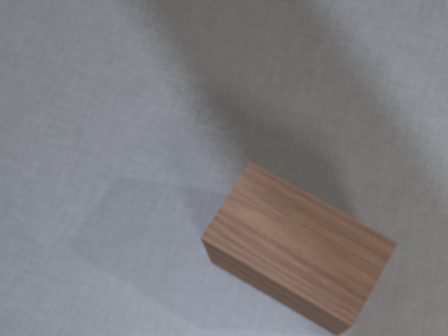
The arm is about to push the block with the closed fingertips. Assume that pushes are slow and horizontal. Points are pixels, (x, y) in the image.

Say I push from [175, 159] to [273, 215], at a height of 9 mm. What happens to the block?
It slides, and turns clockwise by about 20° (seen from above).
